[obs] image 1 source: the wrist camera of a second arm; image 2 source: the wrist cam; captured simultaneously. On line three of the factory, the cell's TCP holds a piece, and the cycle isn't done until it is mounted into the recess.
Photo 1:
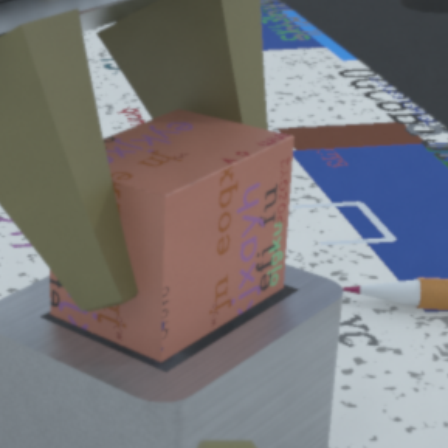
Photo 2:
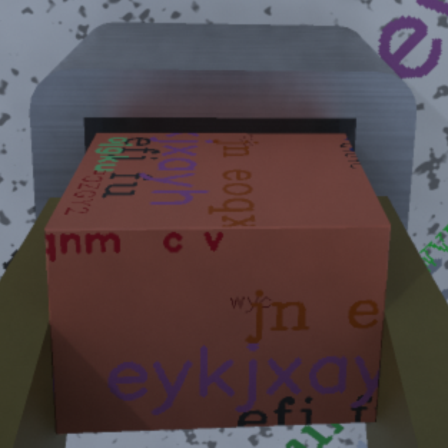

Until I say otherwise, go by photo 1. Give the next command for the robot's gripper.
It's lined up and straight, so guide it straight in.

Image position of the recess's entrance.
(171, 303)

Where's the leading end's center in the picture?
(168, 301)

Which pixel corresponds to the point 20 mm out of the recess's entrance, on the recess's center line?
(173, 212)

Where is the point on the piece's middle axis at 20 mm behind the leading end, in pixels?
(170, 210)

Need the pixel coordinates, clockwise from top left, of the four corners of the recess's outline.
(39, 316), (175, 246), (299, 289), (166, 372)

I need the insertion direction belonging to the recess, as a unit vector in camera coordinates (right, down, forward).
[0.05, 0.92, 0.40]

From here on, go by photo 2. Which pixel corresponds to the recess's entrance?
(221, 207)

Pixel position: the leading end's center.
(222, 211)

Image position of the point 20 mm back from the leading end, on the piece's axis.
(221, 274)

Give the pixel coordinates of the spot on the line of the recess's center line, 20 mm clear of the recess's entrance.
(220, 270)

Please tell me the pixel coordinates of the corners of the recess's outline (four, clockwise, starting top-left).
(83, 117), (356, 118), (346, 289), (90, 294)

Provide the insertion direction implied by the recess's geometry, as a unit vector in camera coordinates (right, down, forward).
[-0.09, -0.23, 0.97]

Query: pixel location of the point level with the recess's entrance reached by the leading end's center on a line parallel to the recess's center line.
(222, 210)

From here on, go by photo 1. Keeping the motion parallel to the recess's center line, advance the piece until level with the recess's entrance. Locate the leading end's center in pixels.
(168, 302)
